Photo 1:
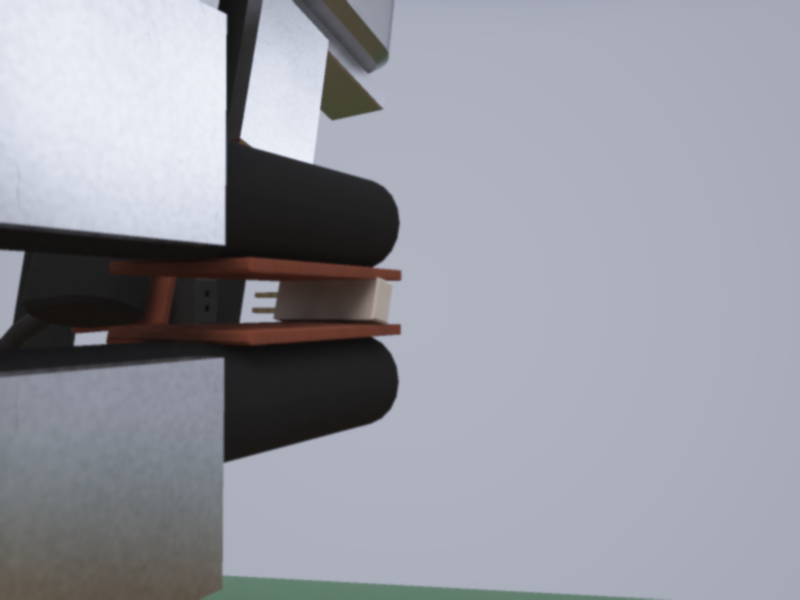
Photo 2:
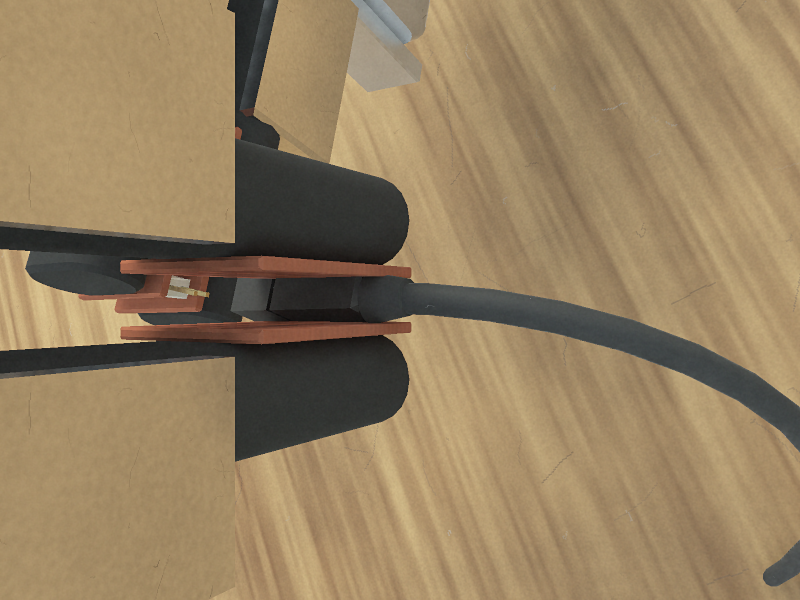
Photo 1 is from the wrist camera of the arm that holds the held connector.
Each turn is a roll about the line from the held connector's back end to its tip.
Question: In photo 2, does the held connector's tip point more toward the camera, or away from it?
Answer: Toward
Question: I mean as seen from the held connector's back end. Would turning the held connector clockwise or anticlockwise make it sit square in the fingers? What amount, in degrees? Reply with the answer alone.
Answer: Anticlockwise, 13°
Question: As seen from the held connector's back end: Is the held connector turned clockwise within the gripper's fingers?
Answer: Yes
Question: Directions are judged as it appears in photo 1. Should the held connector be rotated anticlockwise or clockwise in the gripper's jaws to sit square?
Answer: Anticlockwise
